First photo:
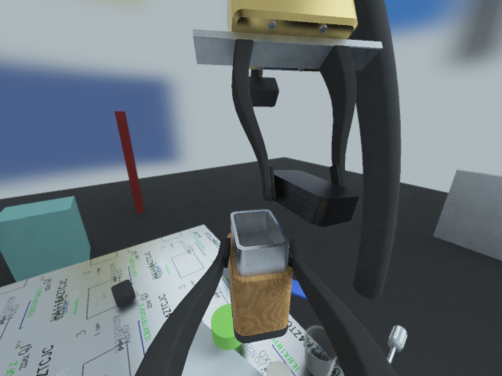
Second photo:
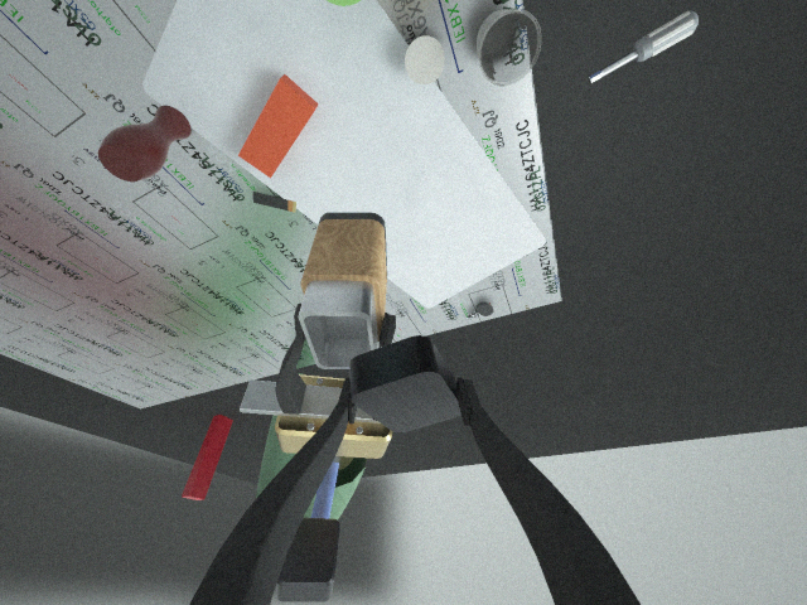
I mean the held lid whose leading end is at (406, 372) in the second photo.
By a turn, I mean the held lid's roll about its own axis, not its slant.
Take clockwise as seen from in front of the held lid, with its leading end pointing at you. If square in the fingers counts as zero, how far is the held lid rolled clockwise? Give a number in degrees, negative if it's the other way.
22

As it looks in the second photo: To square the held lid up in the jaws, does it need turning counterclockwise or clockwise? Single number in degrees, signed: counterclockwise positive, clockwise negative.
-22

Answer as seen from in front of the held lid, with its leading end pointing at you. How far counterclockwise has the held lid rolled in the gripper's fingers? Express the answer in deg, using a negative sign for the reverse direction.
-22
